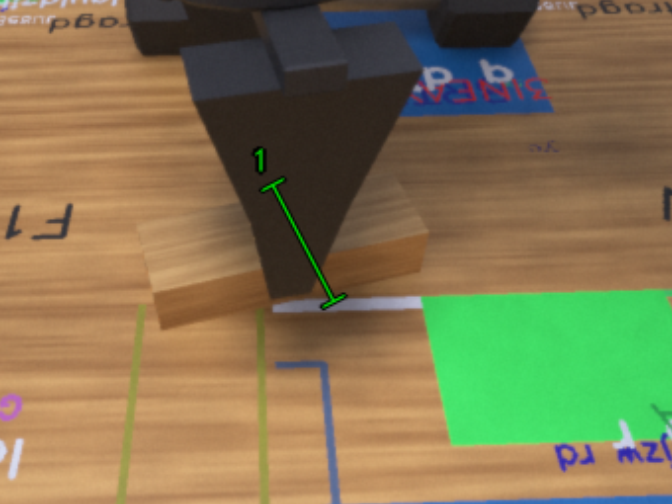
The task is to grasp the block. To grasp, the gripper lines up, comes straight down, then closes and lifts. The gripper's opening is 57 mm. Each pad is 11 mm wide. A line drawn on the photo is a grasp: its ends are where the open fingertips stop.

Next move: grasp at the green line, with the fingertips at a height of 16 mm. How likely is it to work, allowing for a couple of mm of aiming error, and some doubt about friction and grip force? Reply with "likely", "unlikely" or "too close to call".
likely
